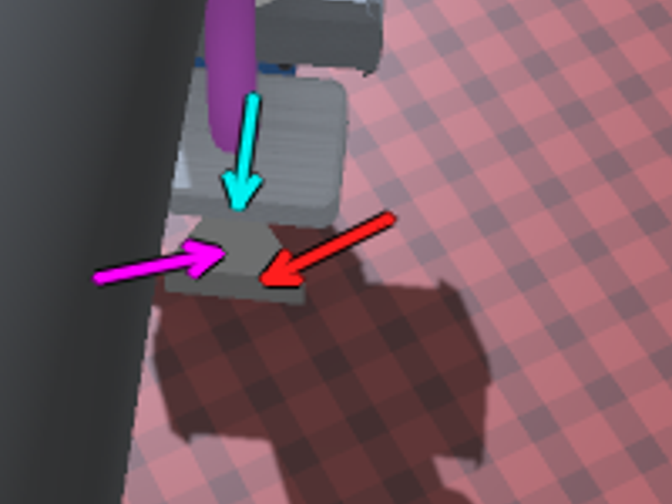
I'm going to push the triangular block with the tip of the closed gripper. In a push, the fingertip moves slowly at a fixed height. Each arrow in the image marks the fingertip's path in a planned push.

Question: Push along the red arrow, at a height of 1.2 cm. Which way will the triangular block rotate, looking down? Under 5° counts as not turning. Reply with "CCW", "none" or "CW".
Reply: CW
